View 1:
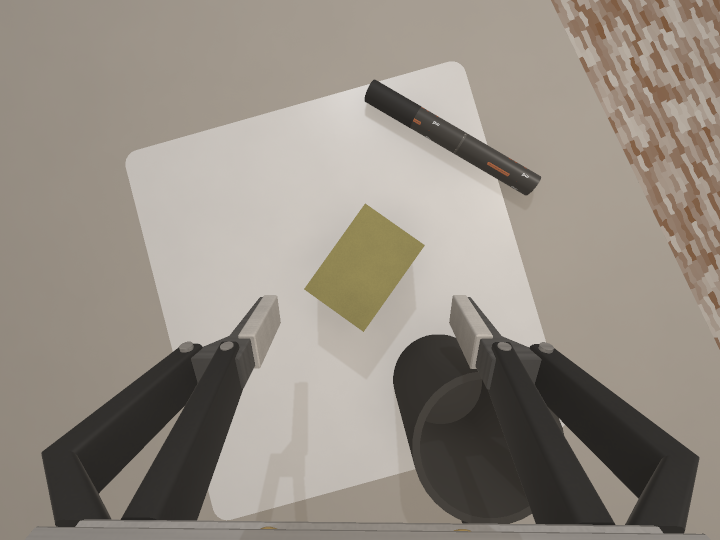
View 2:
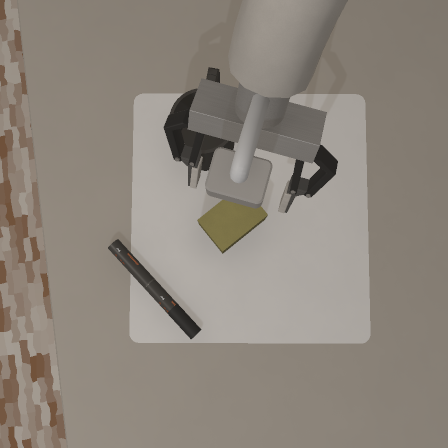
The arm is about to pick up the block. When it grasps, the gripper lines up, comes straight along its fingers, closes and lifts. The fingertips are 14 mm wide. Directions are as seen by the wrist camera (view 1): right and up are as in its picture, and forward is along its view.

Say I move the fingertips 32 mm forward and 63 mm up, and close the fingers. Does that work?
No.

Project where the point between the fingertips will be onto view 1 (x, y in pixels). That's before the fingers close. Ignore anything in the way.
[363, 200]

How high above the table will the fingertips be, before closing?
46 mm

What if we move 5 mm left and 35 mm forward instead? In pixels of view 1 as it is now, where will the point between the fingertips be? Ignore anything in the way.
[355, 302]

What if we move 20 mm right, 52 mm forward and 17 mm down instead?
[392, 323]

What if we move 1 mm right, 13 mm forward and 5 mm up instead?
[365, 296]

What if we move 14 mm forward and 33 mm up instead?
[363, 246]

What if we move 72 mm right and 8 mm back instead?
[514, 311]

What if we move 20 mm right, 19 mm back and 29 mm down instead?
[410, 379]

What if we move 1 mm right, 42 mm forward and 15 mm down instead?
[365, 323]

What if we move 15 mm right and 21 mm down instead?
[394, 350]
